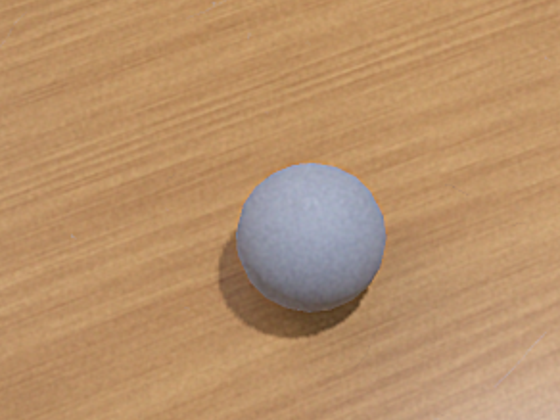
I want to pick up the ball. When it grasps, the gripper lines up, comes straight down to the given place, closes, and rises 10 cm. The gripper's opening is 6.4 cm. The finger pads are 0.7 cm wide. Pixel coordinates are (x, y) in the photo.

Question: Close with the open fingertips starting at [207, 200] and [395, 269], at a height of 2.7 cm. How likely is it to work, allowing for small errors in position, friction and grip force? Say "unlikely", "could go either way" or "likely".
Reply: likely
